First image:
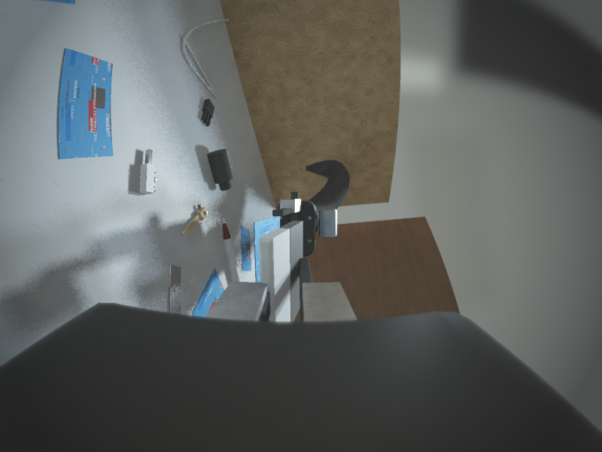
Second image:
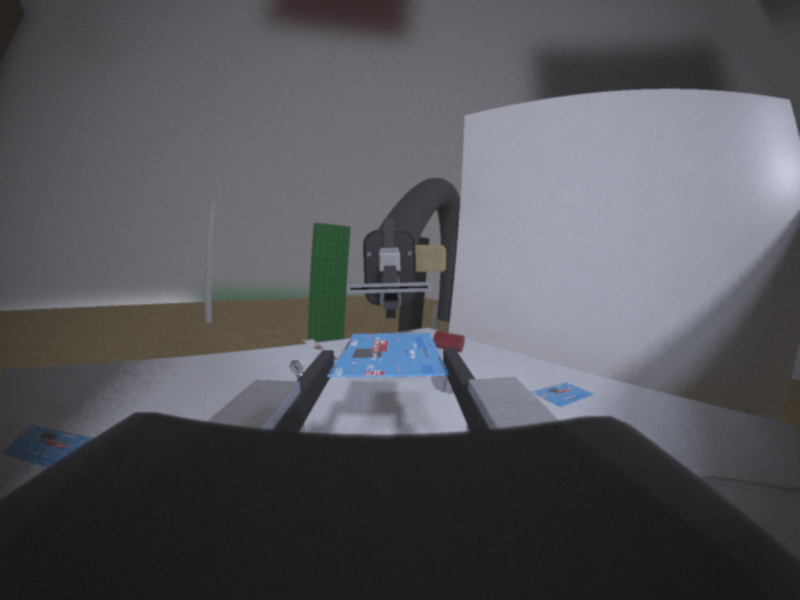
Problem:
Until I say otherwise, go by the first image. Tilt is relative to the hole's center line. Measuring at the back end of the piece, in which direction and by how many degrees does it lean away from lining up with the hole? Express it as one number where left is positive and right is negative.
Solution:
+4°

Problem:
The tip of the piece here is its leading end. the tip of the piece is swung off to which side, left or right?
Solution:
right

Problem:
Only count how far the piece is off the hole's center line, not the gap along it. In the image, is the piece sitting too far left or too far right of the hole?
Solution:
Left

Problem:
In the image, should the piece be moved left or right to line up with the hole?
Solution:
Right
